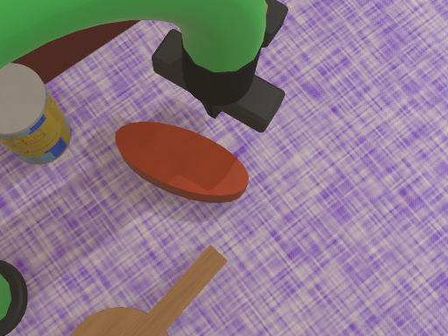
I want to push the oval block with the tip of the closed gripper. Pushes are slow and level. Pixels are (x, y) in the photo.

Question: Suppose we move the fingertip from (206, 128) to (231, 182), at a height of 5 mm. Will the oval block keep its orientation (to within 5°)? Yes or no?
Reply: No
